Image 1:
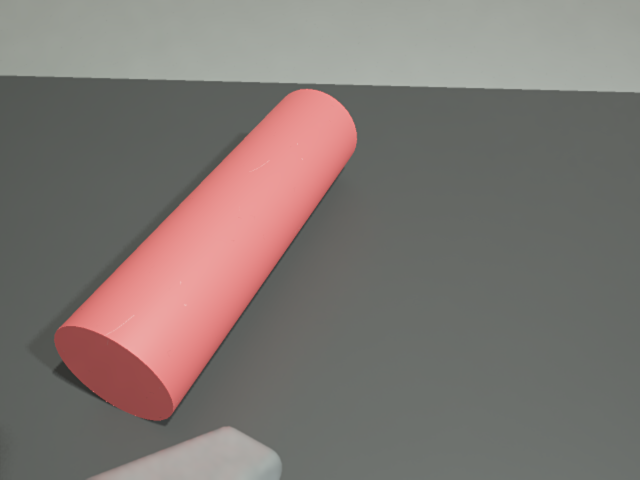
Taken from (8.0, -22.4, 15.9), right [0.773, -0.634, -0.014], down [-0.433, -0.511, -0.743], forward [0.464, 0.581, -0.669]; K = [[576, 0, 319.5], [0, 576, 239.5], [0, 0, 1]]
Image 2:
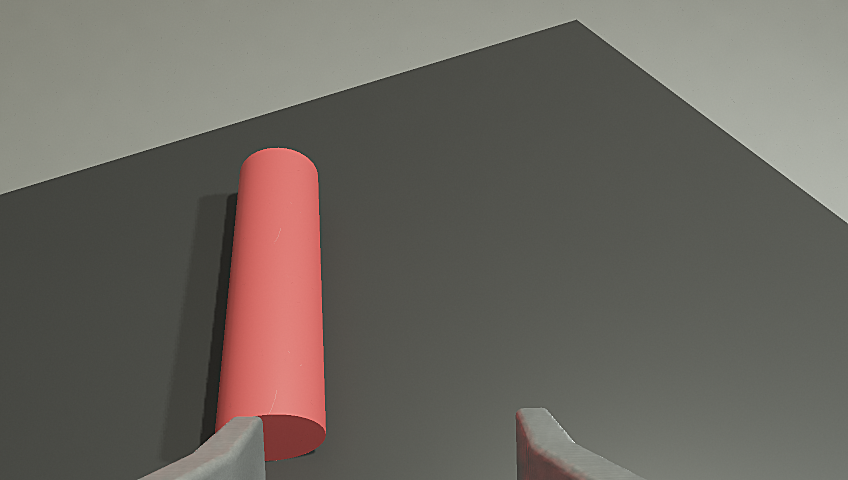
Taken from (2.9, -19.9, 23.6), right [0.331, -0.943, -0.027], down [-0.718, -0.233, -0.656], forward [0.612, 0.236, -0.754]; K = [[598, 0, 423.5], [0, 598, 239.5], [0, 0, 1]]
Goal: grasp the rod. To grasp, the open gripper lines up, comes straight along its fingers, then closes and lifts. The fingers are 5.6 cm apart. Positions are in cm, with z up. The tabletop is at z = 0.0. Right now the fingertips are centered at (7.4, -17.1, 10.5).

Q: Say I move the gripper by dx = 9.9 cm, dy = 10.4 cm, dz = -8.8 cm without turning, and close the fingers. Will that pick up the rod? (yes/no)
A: yes

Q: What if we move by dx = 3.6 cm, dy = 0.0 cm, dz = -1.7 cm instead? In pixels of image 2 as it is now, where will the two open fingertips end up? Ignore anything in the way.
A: (342, 358) and (541, 352)

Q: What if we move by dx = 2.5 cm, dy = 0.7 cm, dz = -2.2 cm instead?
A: (306, 395) and (506, 389)
